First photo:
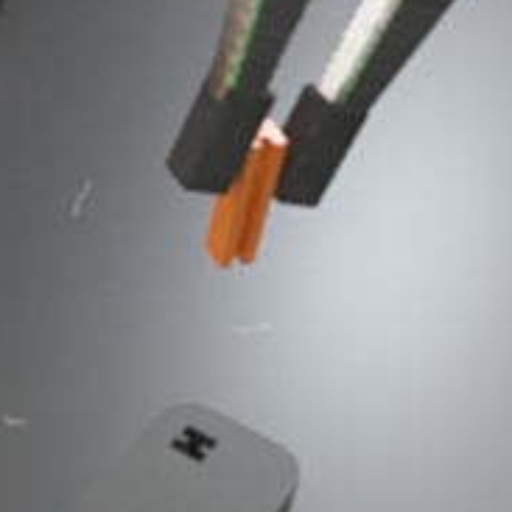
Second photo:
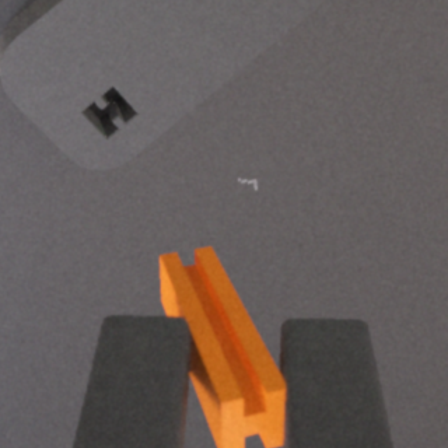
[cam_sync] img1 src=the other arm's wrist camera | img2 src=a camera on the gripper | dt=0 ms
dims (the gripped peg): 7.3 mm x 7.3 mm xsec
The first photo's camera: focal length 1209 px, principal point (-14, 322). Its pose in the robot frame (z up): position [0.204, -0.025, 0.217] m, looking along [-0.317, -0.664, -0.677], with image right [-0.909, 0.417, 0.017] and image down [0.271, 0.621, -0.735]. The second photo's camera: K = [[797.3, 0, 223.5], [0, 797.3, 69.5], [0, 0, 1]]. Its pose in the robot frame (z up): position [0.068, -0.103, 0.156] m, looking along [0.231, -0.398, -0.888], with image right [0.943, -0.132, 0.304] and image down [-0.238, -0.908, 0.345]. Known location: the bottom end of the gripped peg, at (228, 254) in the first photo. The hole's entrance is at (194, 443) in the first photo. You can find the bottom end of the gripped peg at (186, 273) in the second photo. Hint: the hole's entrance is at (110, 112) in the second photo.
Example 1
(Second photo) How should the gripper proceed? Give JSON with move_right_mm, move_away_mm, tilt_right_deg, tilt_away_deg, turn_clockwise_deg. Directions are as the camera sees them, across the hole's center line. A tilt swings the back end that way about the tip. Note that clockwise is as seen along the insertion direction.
{"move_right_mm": -0.4, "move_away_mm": -0.5, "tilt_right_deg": 0, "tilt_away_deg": 3, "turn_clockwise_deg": -35}
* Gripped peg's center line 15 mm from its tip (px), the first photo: (243, 195)
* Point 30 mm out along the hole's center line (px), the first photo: (213, 348)
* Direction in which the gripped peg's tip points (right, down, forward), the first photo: [-0.05, 0.71, 0.71]
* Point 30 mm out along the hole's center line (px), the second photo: (142, 184)
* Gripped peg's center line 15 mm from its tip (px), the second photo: (216, 340)
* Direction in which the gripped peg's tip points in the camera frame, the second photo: [-0.29, -0.30, 0.91]
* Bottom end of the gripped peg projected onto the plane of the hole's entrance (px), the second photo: (113, 114)
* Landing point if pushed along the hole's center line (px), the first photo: (191, 442)
